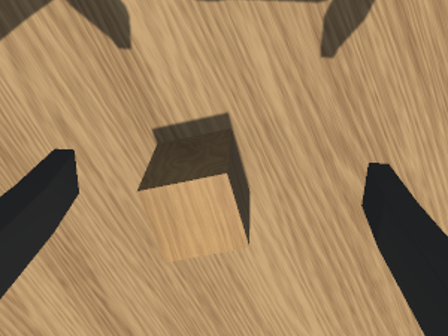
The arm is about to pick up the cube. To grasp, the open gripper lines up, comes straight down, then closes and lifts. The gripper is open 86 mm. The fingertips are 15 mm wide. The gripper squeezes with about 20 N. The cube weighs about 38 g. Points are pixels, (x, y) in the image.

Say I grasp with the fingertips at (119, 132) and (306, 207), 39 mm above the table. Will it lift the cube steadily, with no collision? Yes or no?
No
